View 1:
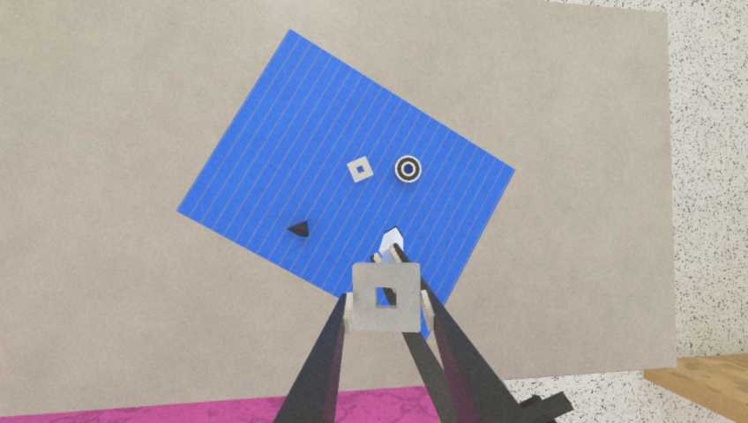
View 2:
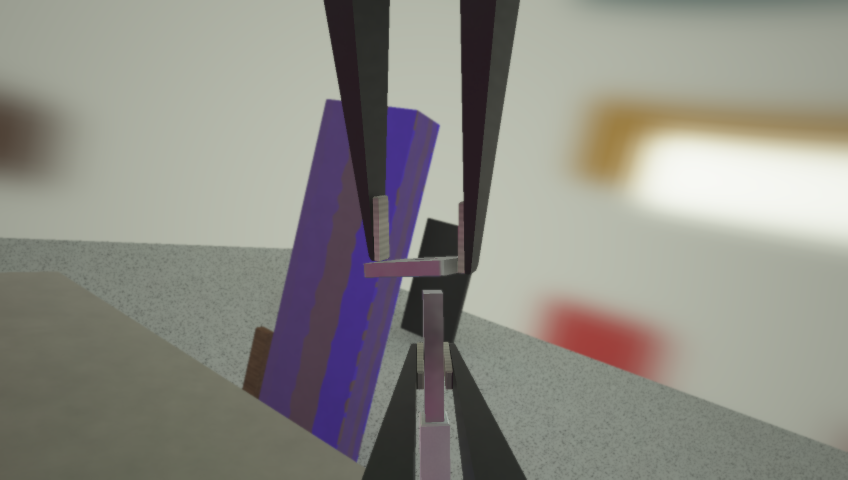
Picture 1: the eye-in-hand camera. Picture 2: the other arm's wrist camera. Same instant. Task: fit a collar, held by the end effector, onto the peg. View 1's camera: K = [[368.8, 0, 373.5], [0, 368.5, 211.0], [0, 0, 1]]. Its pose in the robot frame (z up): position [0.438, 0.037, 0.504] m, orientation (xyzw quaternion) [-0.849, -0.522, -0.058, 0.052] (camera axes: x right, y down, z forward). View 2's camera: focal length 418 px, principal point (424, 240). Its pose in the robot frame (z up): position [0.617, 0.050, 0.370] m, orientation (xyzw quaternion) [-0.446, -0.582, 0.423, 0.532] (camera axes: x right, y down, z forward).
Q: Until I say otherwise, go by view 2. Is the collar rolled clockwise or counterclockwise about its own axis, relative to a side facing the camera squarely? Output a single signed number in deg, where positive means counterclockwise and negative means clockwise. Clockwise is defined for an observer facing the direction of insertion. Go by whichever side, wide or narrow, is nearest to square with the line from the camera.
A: -28
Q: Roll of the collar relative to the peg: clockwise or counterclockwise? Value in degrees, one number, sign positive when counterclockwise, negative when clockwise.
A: -31
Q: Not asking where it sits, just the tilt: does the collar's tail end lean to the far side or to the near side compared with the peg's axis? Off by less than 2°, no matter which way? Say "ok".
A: Far side
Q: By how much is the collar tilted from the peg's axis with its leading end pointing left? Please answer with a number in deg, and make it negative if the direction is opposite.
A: -3
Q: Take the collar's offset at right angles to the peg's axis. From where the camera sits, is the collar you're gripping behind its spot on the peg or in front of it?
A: In front
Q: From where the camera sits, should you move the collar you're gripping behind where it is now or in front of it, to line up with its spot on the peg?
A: Behind
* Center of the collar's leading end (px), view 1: (387, 295)
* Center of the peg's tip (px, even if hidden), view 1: (388, 274)
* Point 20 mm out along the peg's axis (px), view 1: (386, 287)
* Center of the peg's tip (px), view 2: (432, 291)
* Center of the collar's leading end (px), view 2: (422, 273)
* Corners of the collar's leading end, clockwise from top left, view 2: (362, 278), (406, 270), (477, 268), (442, 276)
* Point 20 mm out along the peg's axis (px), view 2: (431, 234)
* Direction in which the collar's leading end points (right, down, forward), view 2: [0.06, 1.00, -0.01]
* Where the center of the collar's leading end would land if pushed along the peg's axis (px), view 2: (422, 295)
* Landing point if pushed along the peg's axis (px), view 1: (388, 289)
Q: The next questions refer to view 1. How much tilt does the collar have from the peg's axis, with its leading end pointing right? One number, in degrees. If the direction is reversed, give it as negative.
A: 5
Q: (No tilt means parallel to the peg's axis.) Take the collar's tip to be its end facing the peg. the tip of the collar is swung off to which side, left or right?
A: right
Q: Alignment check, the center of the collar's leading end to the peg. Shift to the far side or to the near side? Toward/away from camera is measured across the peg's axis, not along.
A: Near side
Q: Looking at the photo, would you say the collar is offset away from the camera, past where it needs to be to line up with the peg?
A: Yes
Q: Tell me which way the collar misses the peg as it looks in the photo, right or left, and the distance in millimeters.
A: Right, 1 millimeter
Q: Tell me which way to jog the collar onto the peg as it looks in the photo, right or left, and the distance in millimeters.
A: Left, 1 millimeter
